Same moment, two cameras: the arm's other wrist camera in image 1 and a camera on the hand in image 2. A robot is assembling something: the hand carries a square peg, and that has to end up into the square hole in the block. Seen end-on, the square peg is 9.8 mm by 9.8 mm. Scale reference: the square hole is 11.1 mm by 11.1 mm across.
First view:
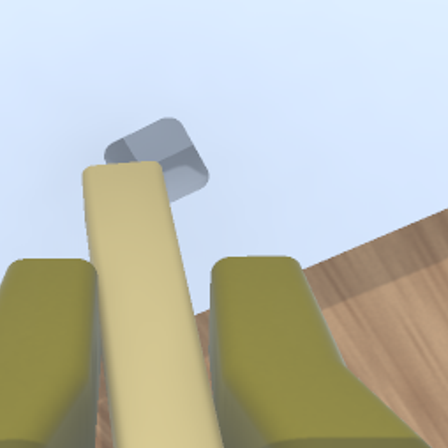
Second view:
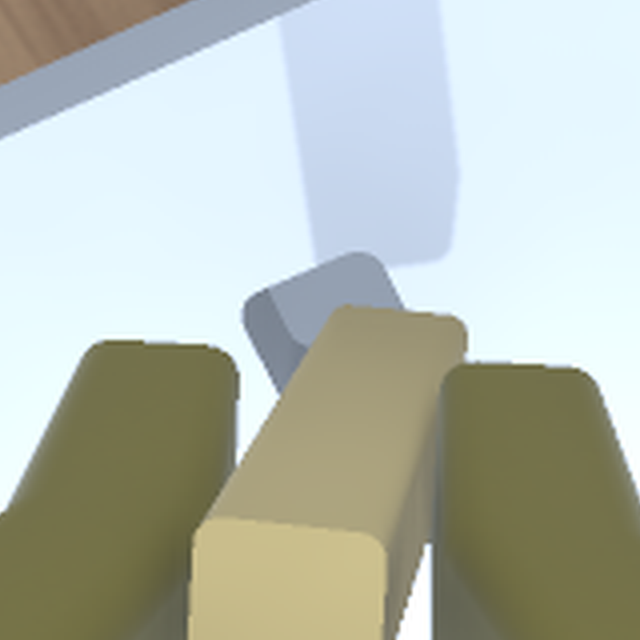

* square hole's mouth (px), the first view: (156, 166)
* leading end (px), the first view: (122, 195)
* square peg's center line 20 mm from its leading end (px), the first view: (142, 311)
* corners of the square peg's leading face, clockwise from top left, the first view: (81, 166), (162, 159), (161, 222), (85, 229)
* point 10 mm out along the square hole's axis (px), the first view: (156, 205)
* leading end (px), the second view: (394, 378)
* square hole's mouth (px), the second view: (334, 338)
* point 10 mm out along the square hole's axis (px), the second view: (333, 398)
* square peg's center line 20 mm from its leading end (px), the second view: (356, 462)
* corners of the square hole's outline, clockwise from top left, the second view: (231, 302), (372, 242), (437, 373), (297, 432)
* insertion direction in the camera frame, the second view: [0.02, -0.27, 0.96]
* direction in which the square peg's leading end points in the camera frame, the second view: [0.15, -0.10, 0.98]
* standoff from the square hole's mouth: 6.9 mm
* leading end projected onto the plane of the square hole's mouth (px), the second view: (392, 337)
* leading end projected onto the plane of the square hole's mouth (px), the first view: (124, 168)

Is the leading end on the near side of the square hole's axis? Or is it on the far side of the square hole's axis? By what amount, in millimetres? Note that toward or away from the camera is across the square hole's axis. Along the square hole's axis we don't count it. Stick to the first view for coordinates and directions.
0.5 mm to the far side

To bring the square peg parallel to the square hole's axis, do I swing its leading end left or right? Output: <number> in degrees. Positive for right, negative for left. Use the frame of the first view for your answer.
+9

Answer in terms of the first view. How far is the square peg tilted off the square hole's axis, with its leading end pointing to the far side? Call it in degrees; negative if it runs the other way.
-9

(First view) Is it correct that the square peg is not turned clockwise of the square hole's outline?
No

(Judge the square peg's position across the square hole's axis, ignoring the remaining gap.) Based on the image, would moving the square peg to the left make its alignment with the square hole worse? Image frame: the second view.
No

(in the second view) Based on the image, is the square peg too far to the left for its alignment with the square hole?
No
